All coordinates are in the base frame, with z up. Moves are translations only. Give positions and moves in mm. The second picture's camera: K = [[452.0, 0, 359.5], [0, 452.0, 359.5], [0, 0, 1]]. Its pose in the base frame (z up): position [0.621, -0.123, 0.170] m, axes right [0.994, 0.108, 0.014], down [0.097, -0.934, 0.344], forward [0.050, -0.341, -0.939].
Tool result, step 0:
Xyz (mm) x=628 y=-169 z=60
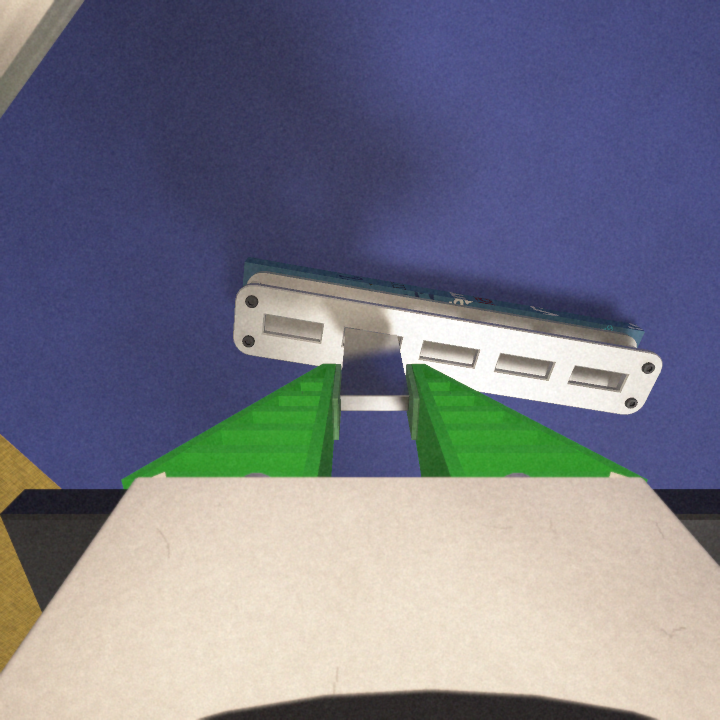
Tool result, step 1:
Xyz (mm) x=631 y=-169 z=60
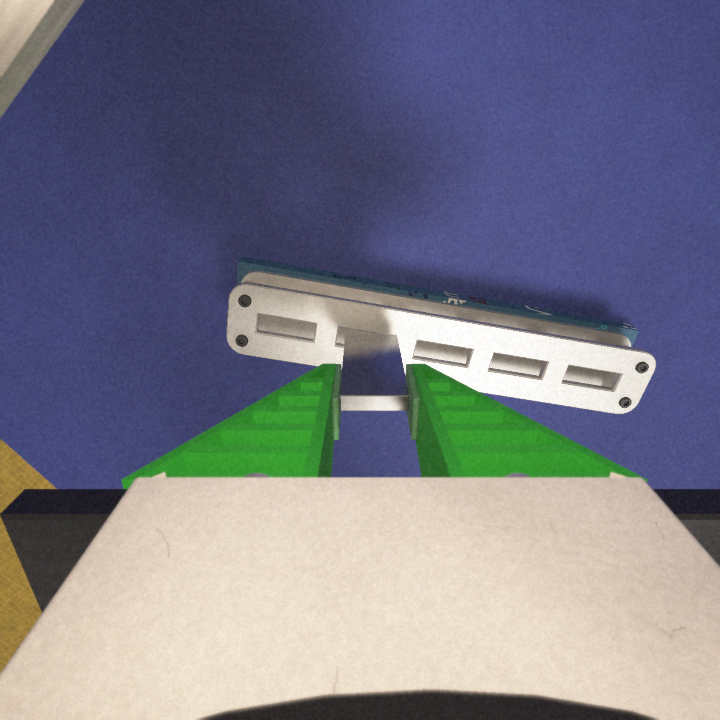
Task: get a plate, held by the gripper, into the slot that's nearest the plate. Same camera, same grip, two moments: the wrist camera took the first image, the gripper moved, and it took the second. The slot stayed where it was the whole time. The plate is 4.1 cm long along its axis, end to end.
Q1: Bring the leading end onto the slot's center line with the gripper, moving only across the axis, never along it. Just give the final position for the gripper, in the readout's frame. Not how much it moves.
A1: x=630 y=-171 z=60
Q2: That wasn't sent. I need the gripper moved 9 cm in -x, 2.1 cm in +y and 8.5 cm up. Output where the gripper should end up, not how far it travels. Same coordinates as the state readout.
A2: x=541 y=-148 z=145
